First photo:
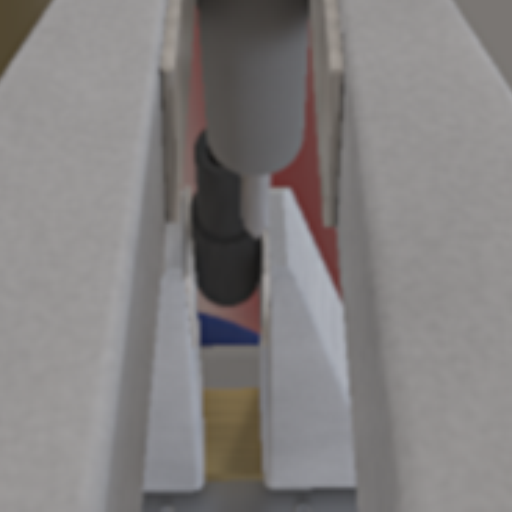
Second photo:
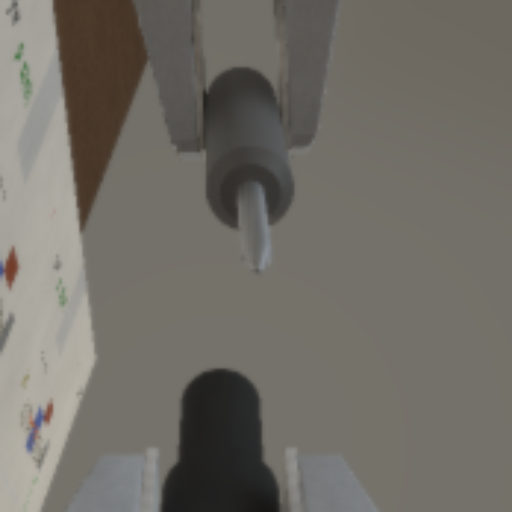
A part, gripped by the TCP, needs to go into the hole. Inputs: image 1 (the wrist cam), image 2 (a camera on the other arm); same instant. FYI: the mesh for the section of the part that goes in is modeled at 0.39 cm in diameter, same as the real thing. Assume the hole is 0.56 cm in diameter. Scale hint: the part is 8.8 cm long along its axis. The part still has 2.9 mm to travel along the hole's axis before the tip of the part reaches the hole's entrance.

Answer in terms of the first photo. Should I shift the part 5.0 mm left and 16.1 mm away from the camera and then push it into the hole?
Yes. It's already straight, so go ahead.
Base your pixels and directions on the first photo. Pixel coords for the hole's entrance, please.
[223, 148]
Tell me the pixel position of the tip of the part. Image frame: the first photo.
[256, 236]
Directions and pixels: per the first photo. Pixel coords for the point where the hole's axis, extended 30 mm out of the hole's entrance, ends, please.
[220, 50]
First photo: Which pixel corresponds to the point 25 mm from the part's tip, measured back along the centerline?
[255, 160]
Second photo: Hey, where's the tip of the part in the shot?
[258, 271]
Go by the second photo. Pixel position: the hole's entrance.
[220, 402]
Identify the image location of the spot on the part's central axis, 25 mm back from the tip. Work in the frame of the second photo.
[251, 207]
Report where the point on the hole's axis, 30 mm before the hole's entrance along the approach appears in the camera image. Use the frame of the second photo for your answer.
[220, 311]
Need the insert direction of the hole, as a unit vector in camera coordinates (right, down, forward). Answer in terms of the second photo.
[0.00, 0.47, -0.88]
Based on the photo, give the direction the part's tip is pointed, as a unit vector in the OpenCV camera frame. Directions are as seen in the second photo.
[0.01, 0.48, -0.88]
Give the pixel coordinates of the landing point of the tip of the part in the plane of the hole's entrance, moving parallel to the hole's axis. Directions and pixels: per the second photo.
[259, 280]
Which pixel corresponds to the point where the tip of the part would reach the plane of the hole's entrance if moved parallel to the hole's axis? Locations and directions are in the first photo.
[256, 244]
